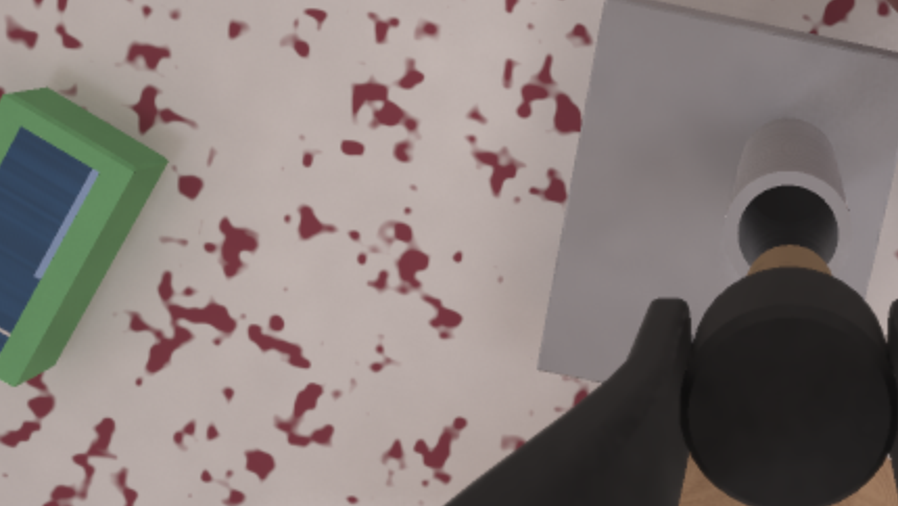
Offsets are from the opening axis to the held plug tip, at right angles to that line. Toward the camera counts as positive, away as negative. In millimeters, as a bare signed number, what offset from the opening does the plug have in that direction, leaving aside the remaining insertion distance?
-1.8
